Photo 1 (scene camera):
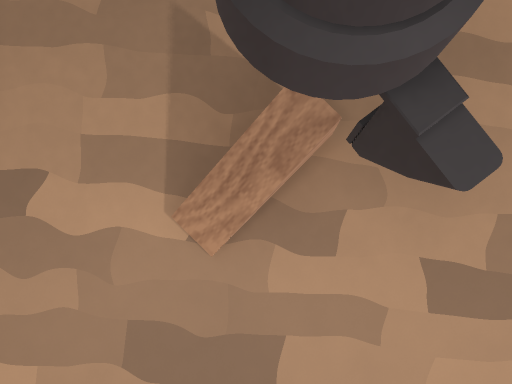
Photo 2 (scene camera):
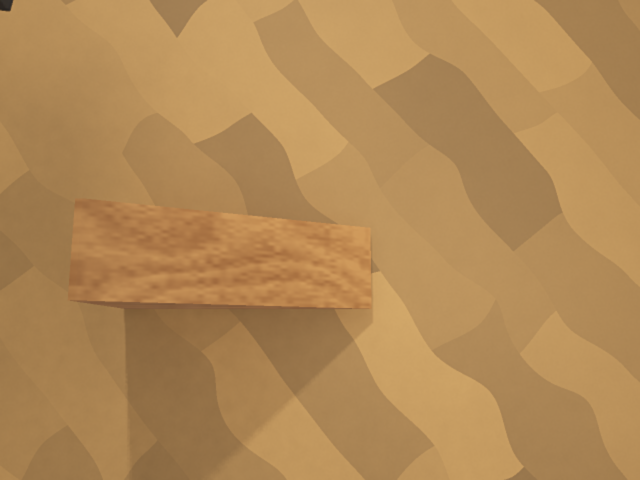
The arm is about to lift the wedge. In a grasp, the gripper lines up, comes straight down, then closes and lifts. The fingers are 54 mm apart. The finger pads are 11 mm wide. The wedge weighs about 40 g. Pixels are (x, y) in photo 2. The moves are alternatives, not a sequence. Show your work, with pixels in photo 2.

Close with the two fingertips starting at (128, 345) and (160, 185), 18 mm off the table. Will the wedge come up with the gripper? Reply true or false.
Way in: clear.
The fingers overlap it by 28 mm from their tips.
Width at the pads: 30 mm
Once gripped, the pads press on it about 5° from head-on.
Weight: about 40 g
Center of mass: (203, 262), 19 mm horizontally from the middle of where it's gripped
The pads can hold that.
Answer: true

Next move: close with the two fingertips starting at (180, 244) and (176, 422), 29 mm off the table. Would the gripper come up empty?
Way in: a finger hits the wedge at (157, 234).
Answer: Yes

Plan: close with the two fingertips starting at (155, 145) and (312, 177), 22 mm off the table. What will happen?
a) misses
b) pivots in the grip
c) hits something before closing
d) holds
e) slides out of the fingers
Way in: clear.
Between the pads: nothing. They close 11 mm to the side of it.
Answer: a

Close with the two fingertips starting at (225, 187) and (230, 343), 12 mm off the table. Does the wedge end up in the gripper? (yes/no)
Way in: clear.
The fingers overlap it by 20 mm from their tips.
Width at the pads: 29 mm
Once gripped, the pads press on it head-on.
Weight: about 40 g
Center of mass: (203, 262), 8 mm horizontally from the middle of where it's gripped
The pads can hold that.
Answer: yes

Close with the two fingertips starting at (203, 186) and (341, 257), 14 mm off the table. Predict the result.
Way in: clear.
The fingers overlap it by 12 mm from their tips.
They meet a corner or a slope.
That's too steep for friction to hold.
Answer: It slips out of the fingers as they lift.

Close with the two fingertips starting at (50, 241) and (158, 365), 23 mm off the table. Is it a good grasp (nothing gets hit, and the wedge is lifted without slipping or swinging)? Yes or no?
Way in: clear.
The fingers overlap it by 25 mm from their tips.
They only catch its edge, so the first finger pushes it aside.
Answer: No

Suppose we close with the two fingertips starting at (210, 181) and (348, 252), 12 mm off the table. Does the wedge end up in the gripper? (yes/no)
Way in: clear.
The fingers overlap it by 11 mm from their tips.
They meet a corner or a slope.
That's too steep for friction to hold.
Answer: no

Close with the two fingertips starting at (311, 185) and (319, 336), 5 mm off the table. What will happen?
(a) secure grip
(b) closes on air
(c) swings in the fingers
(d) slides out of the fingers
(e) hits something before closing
Way in: clear.
The fingers overlap it by 11 mm from their tips.
Width at the pads: 28 mm
Once gripped, the pads press on it head-on.
Weight: about 40 g
Center of mass: (203, 262), 37 mm horizontally from the middle of where it's gripped
The pads can hold that.
Answer: a
